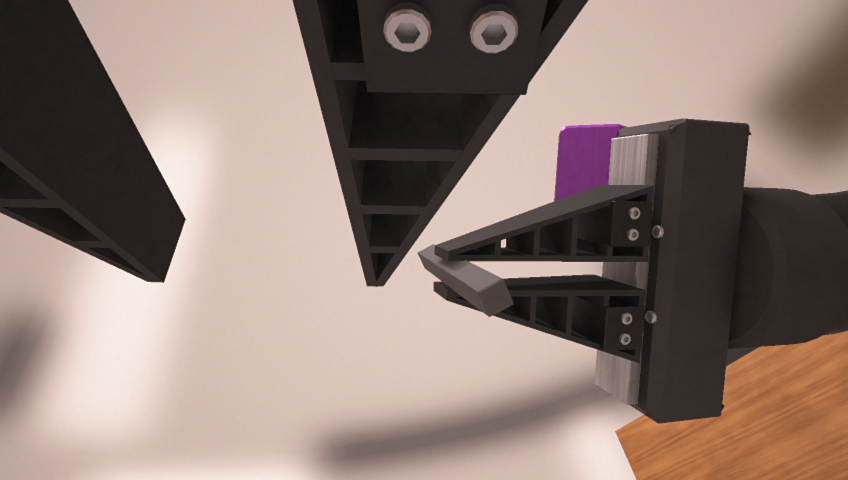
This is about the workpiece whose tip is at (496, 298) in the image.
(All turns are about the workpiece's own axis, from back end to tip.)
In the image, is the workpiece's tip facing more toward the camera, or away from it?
Toward
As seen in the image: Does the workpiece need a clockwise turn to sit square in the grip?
Yes
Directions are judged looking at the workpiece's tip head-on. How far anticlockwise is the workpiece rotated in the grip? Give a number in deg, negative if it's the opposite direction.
27
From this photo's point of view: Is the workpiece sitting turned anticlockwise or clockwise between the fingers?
Anticlockwise
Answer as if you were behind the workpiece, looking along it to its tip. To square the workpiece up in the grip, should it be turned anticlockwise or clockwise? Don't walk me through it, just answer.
Anticlockwise
